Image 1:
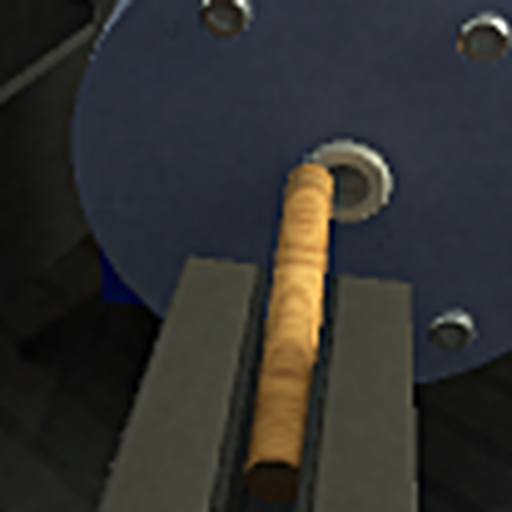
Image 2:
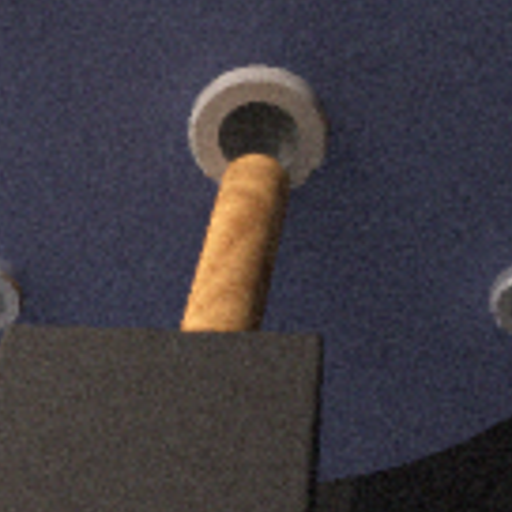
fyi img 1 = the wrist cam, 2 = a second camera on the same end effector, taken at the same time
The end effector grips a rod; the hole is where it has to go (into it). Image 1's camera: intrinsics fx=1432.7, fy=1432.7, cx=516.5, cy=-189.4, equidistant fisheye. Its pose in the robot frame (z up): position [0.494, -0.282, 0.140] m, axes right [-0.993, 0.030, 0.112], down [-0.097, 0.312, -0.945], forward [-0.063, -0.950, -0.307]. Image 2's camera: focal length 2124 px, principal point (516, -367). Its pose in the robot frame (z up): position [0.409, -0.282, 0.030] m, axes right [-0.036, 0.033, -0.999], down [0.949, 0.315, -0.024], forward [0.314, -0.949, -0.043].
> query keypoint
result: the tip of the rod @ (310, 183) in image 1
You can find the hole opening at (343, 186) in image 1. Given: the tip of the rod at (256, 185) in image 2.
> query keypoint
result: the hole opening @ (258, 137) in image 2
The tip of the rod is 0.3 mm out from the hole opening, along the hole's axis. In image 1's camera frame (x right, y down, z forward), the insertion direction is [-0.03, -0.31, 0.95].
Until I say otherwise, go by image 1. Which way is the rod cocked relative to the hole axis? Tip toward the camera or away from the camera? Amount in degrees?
away, 2.9°
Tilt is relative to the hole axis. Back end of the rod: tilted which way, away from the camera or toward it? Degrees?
Toward the camera, 2.9°
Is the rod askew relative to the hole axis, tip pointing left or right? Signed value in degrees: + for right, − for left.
-1.4
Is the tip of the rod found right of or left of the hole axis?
left
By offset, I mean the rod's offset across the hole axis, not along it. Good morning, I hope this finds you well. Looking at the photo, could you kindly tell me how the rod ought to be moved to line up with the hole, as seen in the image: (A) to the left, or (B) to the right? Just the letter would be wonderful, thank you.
B
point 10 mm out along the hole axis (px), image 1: (337, 233)
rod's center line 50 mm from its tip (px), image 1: (278, 453)
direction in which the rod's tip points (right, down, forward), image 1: [-0.07, -0.27, 0.96]
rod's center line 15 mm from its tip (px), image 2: (229, 295)
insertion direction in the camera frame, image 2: [-0.03, -0.31, 0.95]
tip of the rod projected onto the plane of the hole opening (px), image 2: (257, 183)
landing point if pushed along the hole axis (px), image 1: (310, 182)
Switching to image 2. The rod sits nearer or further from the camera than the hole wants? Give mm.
Further, 4.1 mm.
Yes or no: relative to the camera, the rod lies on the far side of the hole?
Yes
